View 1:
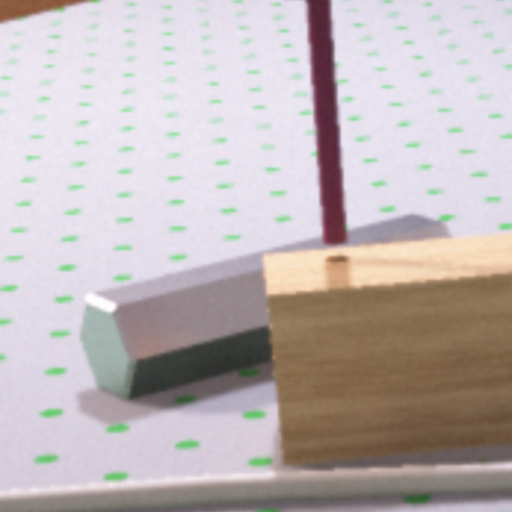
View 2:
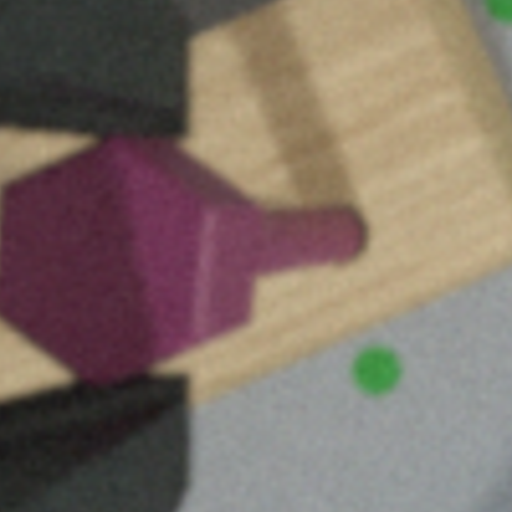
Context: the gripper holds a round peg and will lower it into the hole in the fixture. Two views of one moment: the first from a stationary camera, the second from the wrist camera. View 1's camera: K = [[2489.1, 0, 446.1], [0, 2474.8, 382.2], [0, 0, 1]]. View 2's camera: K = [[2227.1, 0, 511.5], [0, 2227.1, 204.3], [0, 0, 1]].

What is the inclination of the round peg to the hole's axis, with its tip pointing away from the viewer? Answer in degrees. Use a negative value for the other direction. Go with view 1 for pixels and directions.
0
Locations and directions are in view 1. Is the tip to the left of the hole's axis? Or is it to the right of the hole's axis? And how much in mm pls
0.2 mm left
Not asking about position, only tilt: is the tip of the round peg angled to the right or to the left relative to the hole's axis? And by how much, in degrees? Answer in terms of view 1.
1 degree left
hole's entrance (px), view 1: [337, 258]
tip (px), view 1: [335, 241]
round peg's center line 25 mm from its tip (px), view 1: [327, 129]
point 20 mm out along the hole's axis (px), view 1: [330, 169]
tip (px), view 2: [333, 234]
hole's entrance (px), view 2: [338, 233]
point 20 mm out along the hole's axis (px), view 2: [292, 237]
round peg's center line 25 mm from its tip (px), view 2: [268, 241]
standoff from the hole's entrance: 3.8 mm
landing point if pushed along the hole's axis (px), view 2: [341, 234]
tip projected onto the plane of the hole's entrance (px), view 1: [336, 258]
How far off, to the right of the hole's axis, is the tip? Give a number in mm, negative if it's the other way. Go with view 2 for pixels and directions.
0.2
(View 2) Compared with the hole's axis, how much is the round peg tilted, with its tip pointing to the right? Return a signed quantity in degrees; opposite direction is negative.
1
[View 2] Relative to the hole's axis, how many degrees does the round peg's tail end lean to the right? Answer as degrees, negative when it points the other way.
-1
